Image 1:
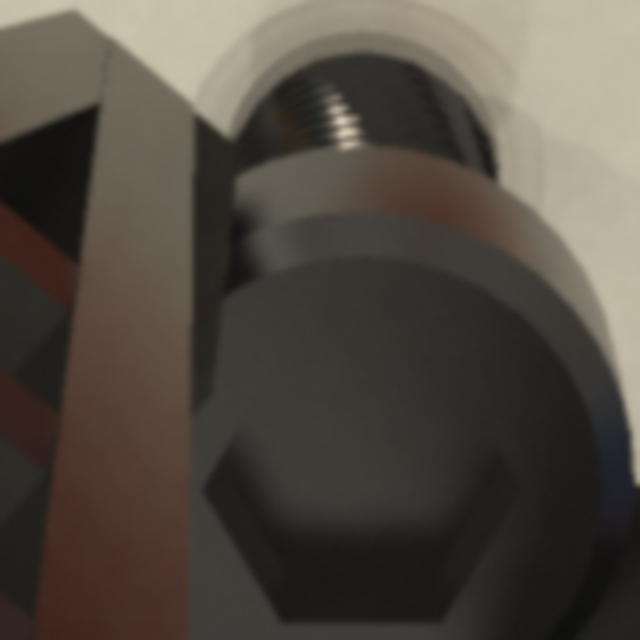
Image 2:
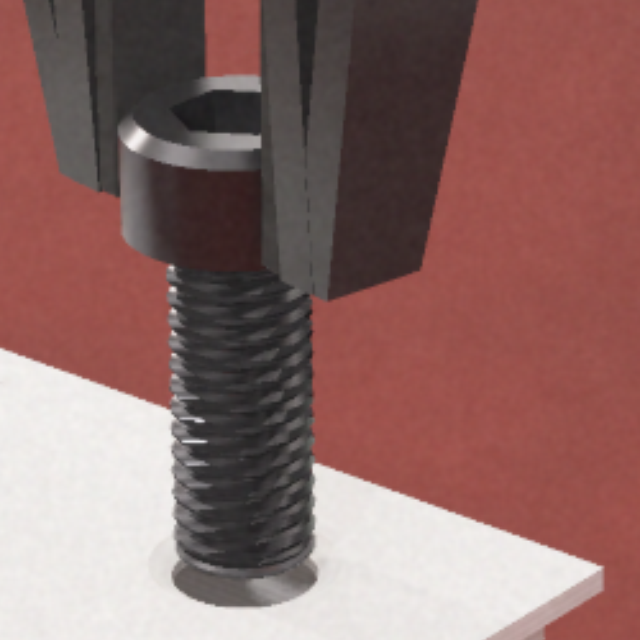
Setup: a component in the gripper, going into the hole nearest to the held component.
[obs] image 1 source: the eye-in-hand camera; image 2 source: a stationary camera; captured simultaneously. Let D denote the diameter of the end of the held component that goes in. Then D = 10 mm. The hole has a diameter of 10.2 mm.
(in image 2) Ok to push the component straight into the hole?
Yes. It's lined up and straight, so guide it straight in.
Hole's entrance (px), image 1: [362, 172]
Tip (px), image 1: [362, 179]
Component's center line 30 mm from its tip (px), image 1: [361, 465]
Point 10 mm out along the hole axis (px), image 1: [362, 251]
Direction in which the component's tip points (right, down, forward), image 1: [0.00, -0.12, 0.99]
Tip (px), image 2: [244, 548]
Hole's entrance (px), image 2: [244, 562]
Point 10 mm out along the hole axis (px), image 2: [242, 431]
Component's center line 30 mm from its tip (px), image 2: [236, 140]
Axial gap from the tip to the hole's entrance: 0.1 cm
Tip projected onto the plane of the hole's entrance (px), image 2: [245, 561]
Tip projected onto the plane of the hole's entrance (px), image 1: [362, 171]
